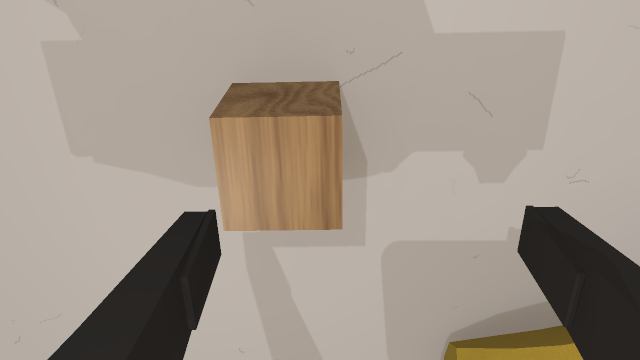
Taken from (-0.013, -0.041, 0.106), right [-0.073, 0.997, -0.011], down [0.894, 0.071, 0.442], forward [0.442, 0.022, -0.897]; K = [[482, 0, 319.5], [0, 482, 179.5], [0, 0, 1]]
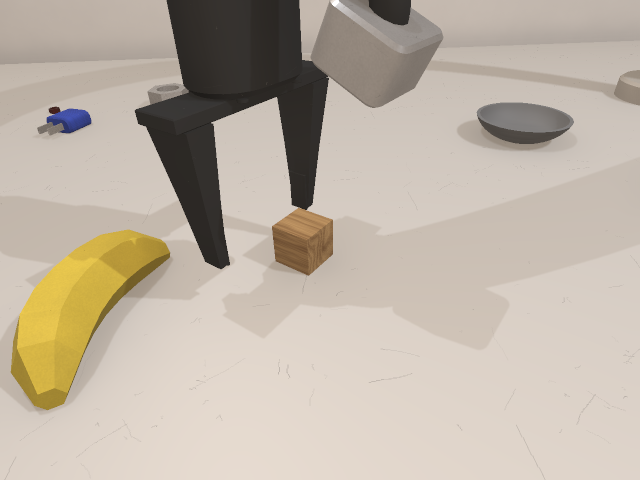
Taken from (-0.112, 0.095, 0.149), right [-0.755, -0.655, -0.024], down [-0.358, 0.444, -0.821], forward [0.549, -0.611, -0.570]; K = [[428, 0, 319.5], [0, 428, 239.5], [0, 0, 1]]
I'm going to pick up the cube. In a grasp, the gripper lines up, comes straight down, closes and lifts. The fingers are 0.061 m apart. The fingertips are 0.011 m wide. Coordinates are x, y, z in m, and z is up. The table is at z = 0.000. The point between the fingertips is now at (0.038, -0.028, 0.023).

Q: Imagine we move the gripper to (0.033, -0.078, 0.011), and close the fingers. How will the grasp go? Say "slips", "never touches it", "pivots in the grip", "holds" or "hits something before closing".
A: hits something before closing
